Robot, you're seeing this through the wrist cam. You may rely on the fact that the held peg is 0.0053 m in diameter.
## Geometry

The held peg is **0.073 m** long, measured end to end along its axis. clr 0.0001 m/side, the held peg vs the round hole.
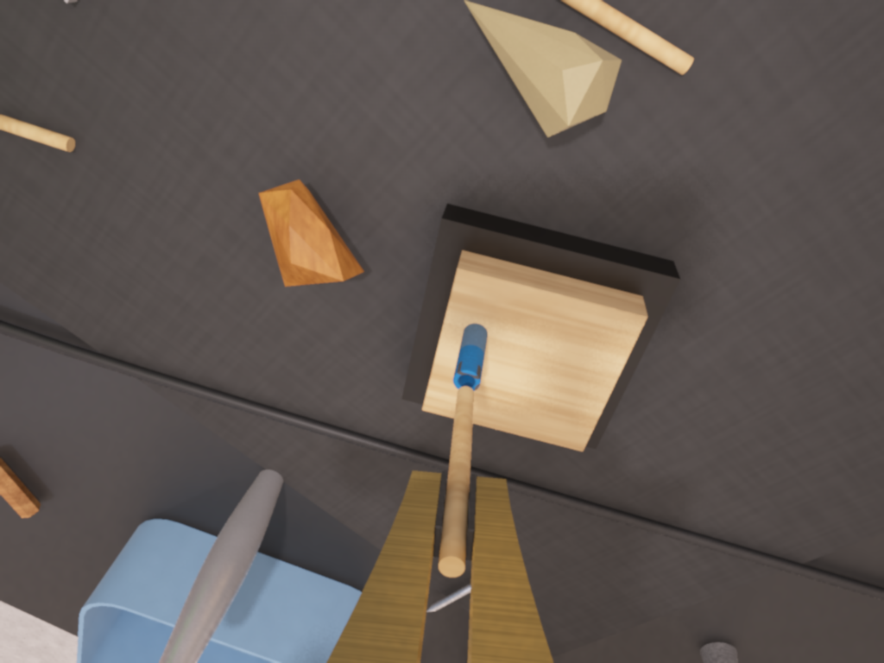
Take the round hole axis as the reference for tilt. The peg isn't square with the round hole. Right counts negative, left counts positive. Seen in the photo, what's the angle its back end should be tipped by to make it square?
3°

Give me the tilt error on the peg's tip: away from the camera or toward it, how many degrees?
Away from the camera, 12°

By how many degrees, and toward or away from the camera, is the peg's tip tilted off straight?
12 degrees, away from the camera.
